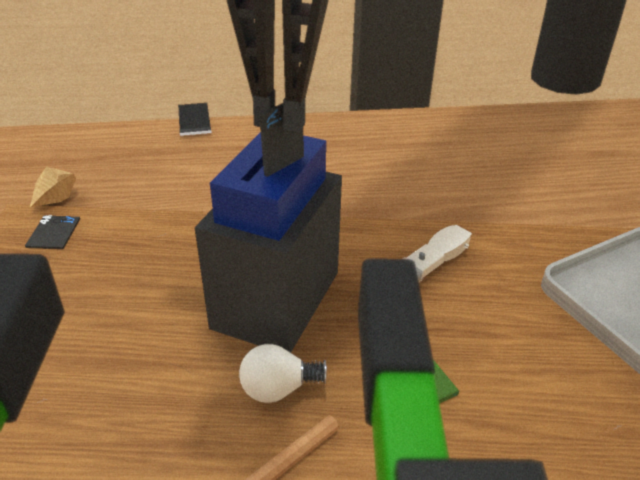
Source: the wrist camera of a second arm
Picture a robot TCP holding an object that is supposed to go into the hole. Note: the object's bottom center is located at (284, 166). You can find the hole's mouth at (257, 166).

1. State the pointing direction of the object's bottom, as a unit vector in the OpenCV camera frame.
[0.01, 0.77, 0.64]

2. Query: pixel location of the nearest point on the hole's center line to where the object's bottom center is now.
(257, 165)

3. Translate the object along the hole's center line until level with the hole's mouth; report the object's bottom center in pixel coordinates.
(284, 167)

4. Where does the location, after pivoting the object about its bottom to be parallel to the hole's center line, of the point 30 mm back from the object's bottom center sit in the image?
(283, 108)

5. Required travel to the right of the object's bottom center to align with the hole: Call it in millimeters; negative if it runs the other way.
-12.8

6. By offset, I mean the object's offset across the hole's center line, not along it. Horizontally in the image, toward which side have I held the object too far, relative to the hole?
The right.

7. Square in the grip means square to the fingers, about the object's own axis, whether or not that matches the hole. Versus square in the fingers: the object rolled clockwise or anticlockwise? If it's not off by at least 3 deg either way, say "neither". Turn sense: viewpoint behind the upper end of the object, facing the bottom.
Clockwise

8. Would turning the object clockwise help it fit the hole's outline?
No.

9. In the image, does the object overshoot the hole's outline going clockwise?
Yes.

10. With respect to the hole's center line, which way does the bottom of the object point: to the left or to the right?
Right

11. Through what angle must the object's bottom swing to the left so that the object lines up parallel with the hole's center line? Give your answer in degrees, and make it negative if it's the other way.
2
